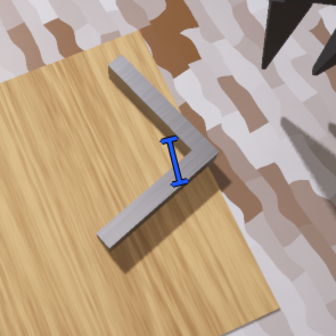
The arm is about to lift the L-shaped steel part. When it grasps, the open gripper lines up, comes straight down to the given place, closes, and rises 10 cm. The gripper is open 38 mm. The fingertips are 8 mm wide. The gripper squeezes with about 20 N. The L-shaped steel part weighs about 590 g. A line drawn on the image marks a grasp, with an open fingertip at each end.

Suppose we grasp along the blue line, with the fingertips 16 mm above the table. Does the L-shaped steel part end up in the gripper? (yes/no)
no
